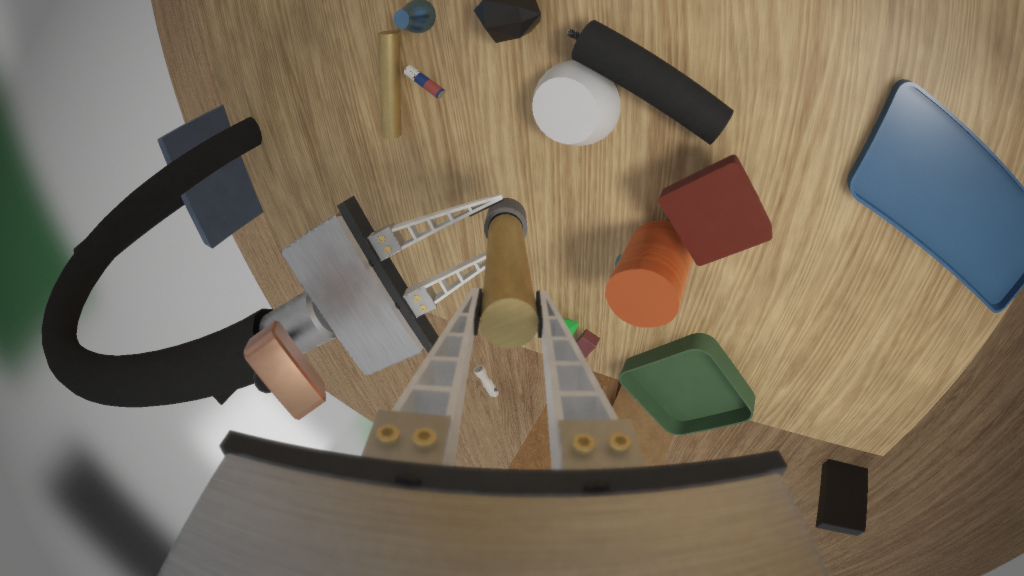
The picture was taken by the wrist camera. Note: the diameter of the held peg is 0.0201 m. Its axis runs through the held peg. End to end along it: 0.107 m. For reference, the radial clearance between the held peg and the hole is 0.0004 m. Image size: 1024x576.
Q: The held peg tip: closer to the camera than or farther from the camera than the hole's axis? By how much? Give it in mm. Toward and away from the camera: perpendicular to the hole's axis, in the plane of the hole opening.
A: 0 mm

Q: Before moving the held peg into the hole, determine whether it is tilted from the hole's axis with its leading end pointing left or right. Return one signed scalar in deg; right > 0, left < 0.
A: -2.1

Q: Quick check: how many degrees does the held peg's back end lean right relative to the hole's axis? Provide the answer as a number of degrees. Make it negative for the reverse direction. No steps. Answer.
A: 2.1
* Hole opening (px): (505, 228)
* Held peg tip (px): (505, 230)
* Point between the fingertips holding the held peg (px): (509, 296)
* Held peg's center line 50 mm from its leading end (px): (506, 262)
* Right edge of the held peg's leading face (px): (522, 231)
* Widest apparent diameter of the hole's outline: 35 px
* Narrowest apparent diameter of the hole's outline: 33 px
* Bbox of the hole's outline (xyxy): [488, 212, 522, 245]
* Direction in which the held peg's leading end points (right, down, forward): [-0.03, -0.43, 0.90]
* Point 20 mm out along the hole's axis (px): (504, 239)
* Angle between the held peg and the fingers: 2.3 degrees
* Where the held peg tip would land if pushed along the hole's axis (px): (505, 229)
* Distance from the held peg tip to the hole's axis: 0 mm
